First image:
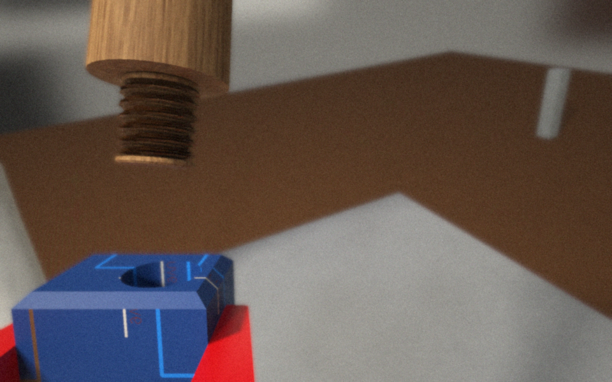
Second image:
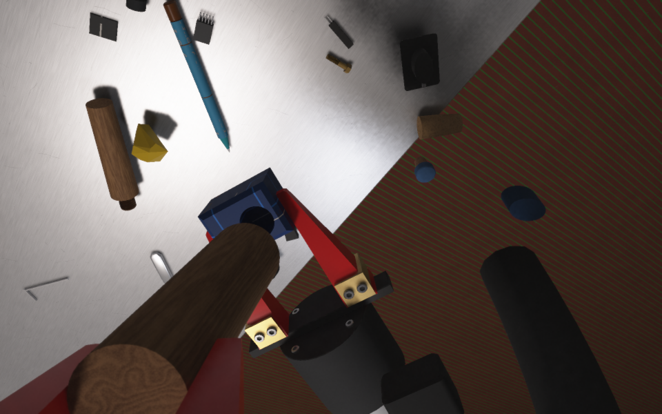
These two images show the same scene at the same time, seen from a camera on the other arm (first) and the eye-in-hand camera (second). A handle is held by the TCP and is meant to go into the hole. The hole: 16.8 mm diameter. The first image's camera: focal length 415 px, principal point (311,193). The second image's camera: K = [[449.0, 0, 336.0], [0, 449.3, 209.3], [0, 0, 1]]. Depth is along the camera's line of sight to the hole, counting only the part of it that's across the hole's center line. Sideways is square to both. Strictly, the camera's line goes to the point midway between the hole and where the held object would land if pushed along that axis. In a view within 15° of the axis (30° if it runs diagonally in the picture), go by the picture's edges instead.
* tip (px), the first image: (156,165)
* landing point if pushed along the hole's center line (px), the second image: (261,225)
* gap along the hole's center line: 24 mm
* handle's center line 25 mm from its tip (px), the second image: (241,262)

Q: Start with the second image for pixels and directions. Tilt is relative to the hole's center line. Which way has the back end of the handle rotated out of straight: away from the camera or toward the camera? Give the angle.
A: Toward the camera, 9°
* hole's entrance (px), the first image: (162,273)
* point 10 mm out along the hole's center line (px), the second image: (253,230)
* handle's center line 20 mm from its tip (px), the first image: (162,68)

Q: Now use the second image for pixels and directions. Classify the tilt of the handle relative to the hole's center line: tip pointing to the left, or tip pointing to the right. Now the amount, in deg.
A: right, 6°
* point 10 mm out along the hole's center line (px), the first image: (159,229)
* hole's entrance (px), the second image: (257,222)

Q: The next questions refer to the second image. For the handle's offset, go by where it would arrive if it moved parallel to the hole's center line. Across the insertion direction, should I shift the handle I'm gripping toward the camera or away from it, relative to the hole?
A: I should shift it toward the camera.
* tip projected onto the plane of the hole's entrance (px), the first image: (162,277)
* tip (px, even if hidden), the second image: (253,246)
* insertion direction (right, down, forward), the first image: [0.00, 0.99, 0.16]

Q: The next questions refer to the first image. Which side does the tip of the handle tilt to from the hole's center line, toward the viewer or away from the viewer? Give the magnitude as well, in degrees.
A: toward, 8°

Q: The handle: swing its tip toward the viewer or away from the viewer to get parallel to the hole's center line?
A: away
